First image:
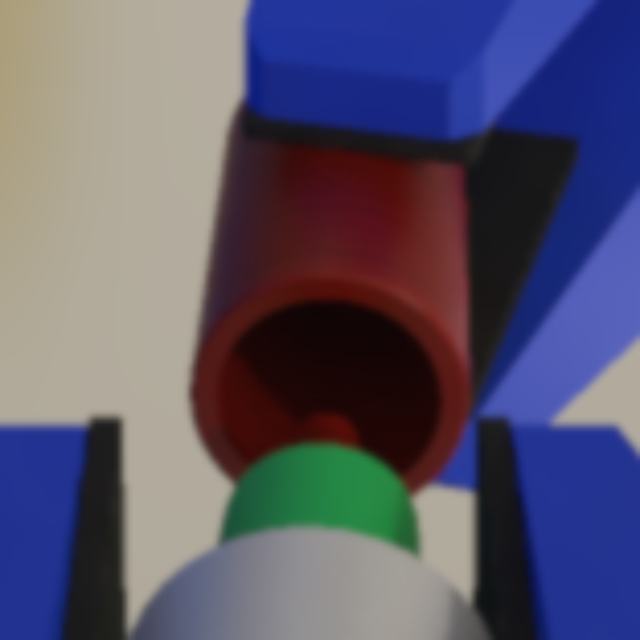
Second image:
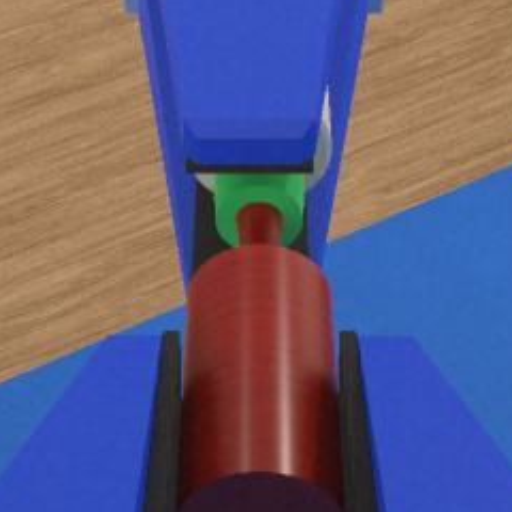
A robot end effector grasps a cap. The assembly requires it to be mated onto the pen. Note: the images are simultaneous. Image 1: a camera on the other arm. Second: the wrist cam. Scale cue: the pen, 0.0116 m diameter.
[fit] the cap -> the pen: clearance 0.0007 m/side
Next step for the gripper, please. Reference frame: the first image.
It's lined up and straight, so push it straight on.
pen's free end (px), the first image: [326, 441]
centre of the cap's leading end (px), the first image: [328, 399]
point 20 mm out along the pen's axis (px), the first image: [337, 264]
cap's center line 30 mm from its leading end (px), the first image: [343, 159]
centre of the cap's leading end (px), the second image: [259, 297]
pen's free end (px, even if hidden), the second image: [259, 270]
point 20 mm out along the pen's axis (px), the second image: [259, 407]
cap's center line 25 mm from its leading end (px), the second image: [260, 482]
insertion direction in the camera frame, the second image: [0.01, -0.49, 0.87]
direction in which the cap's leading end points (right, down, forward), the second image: [0.01, -0.49, 0.87]
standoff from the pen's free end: 4.2 mm
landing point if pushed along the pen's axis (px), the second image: [259, 270]
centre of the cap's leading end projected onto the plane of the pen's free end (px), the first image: [326, 441]
